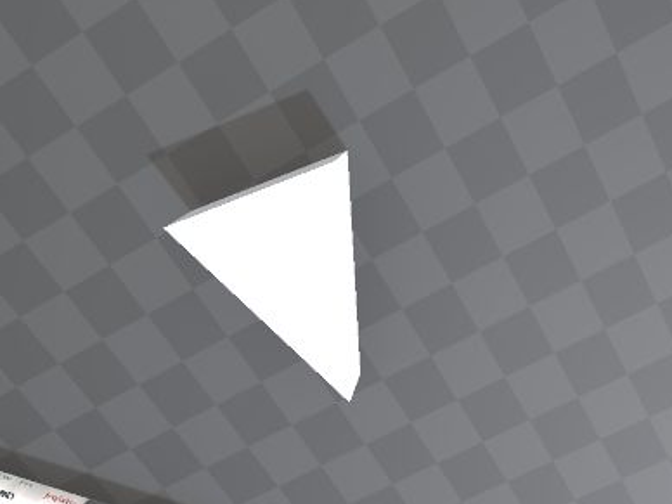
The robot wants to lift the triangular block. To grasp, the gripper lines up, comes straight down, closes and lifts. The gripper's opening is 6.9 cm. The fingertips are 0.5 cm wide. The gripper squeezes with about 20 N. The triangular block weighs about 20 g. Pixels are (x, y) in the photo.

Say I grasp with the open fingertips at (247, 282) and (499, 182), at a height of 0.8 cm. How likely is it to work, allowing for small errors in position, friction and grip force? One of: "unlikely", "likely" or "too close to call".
too close to call
